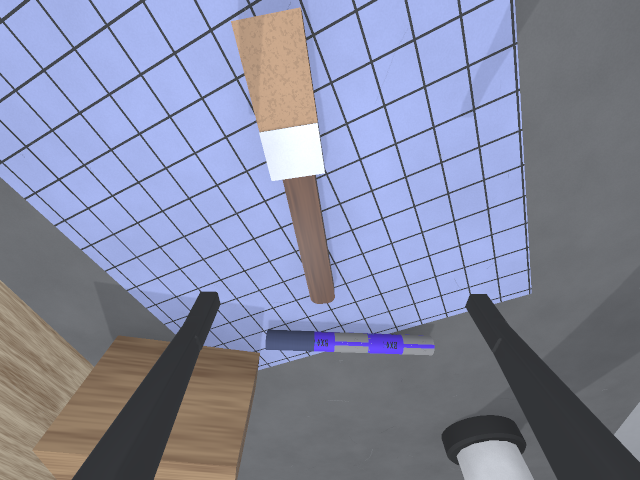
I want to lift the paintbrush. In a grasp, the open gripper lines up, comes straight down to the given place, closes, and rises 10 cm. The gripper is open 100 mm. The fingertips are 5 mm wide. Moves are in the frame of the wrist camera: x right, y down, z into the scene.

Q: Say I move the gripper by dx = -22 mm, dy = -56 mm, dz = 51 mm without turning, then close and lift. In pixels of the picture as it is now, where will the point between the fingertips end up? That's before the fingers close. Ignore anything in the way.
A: (298, 184)

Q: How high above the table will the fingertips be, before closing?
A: 6 mm

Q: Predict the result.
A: It's held firmly, and lifts cleanly.

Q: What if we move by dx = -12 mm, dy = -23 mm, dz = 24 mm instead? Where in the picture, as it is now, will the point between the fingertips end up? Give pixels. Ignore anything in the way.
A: (314, 242)

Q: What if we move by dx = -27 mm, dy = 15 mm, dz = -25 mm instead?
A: (262, 363)
